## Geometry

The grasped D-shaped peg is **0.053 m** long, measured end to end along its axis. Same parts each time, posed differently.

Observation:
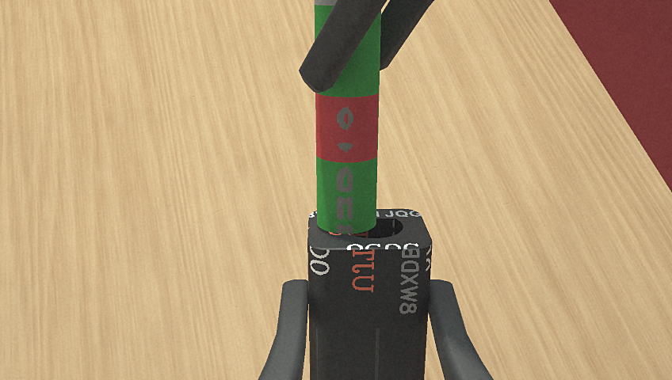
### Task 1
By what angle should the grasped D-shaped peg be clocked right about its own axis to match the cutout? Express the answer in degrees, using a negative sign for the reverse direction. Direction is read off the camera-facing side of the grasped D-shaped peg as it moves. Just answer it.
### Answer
-39

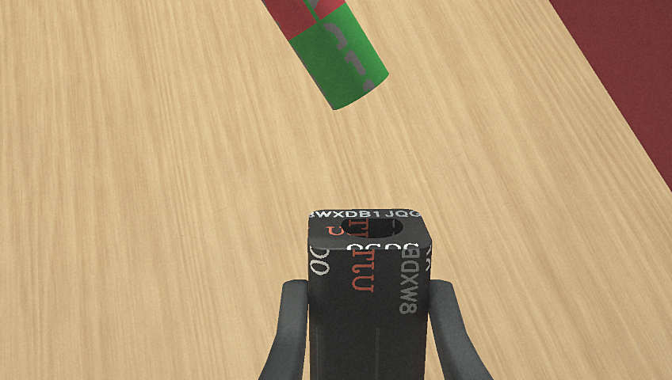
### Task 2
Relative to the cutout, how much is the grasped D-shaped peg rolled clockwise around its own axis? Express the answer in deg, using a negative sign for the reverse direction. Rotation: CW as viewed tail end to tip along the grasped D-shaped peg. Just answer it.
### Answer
+32

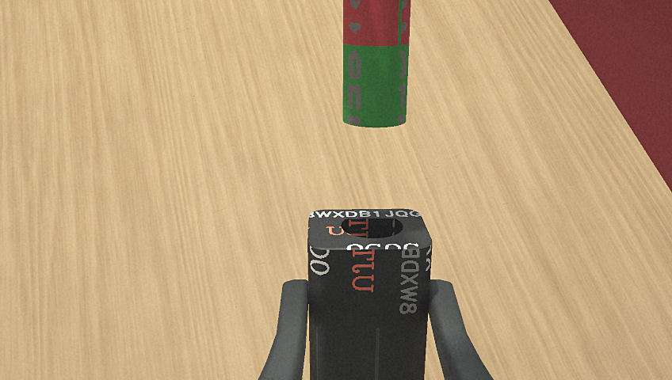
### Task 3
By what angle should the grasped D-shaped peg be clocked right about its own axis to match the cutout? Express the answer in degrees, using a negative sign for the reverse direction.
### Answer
0

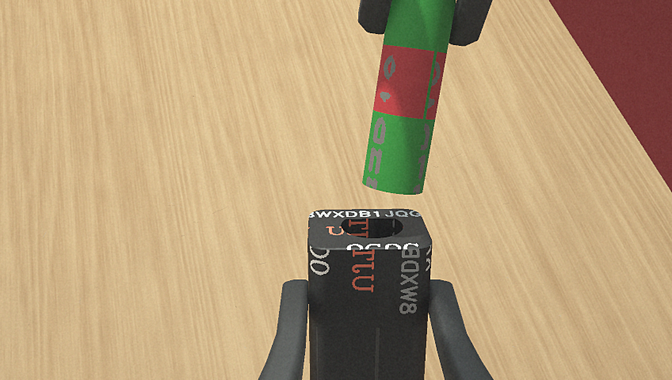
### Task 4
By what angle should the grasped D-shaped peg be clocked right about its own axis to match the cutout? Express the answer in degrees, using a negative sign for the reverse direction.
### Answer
+7

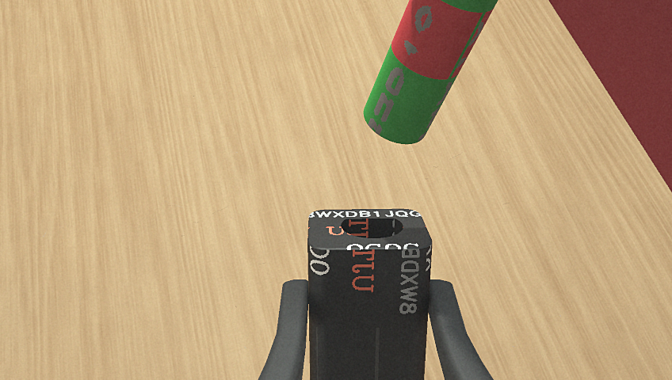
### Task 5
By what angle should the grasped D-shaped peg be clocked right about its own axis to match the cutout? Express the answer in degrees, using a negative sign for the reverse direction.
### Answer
0
